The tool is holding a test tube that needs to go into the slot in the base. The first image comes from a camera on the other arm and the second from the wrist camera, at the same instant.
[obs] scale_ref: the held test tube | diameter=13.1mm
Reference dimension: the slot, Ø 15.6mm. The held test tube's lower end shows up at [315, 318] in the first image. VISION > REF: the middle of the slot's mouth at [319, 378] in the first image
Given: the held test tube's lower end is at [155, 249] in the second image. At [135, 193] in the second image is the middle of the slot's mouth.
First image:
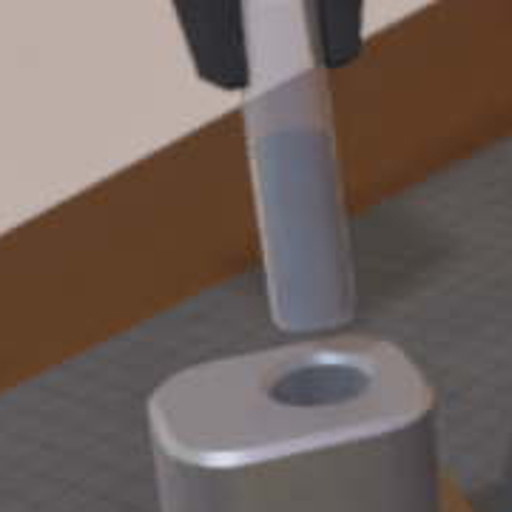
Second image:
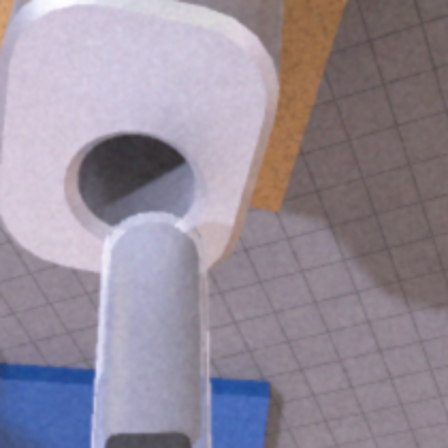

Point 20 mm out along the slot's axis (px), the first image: [308, 264]
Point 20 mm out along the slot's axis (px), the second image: [119, 297]
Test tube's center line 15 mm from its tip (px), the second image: [153, 331]
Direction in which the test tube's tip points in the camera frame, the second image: [0.01, -0.78, 0.62]
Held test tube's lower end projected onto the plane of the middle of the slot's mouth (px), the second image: [161, 204]
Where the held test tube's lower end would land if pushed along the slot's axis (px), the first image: [320, 367]
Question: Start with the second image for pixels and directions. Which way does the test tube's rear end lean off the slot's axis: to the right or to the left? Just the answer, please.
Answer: Right
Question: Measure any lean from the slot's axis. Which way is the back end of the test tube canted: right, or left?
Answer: It's canted right.
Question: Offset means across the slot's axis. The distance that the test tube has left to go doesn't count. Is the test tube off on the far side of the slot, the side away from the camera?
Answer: Yes
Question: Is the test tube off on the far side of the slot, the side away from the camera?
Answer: Yes
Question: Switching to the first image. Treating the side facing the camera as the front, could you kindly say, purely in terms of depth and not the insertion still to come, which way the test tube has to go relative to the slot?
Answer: Toward the front
